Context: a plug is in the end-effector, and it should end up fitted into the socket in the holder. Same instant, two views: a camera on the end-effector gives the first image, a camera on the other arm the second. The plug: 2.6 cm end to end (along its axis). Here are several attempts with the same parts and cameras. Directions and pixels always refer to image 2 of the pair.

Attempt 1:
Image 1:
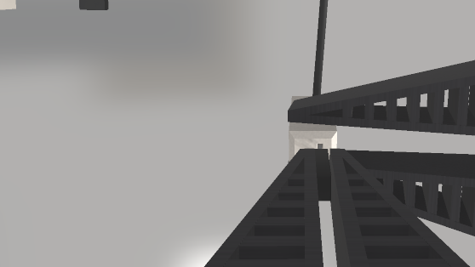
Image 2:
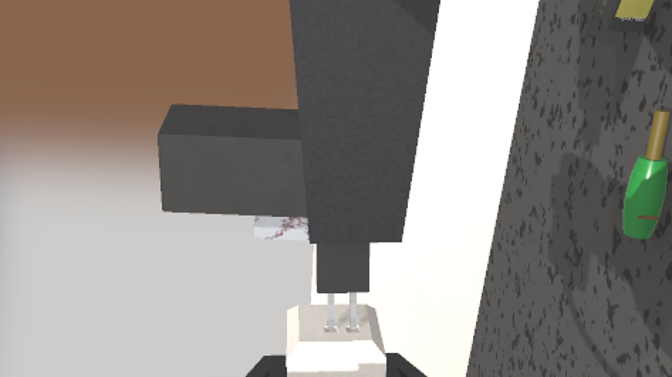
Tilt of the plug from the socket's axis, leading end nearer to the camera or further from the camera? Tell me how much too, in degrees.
0°
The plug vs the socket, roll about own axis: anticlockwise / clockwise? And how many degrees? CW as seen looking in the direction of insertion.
0°
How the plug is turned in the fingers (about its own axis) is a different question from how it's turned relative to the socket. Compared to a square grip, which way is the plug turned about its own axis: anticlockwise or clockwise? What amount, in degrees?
0°
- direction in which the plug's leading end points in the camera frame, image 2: [0.01, 0.93, 0.37]

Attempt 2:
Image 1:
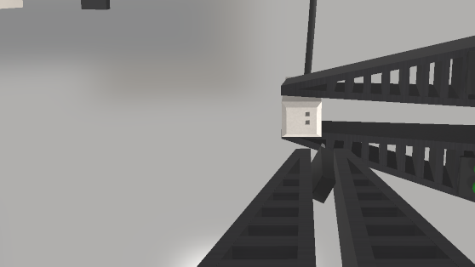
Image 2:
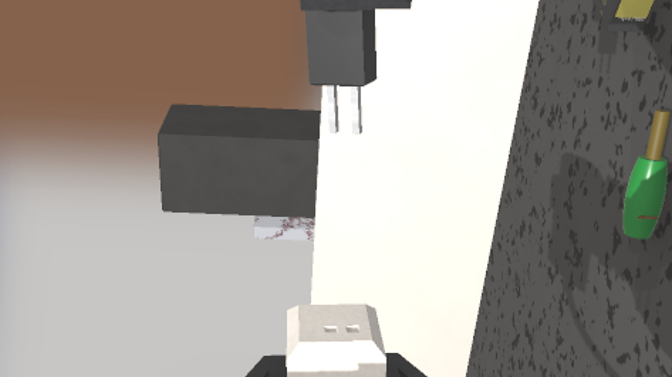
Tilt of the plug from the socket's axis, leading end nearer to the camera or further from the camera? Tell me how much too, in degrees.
0°
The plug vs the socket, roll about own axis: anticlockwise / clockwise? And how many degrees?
27° clockwise
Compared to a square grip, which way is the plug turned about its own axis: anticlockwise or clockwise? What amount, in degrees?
27° clockwise
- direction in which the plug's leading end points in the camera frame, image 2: [0.06, 0.93, 0.36]

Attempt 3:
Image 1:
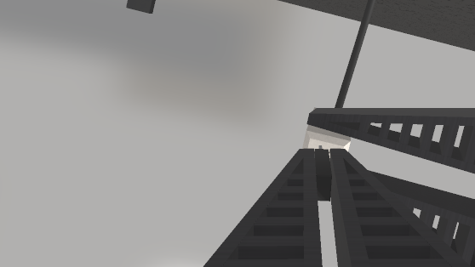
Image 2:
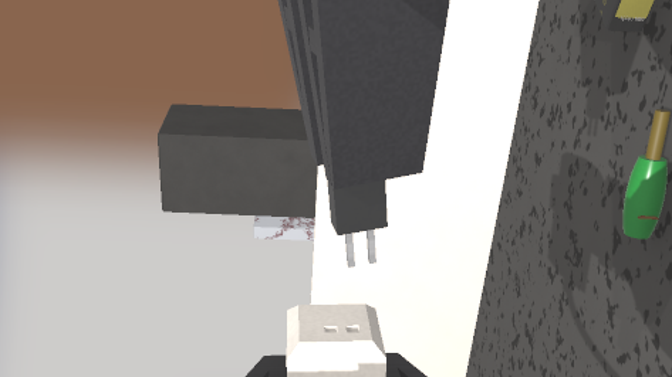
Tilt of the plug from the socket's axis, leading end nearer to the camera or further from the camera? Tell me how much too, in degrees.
7° further
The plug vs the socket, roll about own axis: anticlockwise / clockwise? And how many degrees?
9° anticlockwise
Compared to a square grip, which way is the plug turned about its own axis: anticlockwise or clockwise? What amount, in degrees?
3° clockwise
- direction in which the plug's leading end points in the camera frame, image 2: [0.09, 0.88, 0.47]
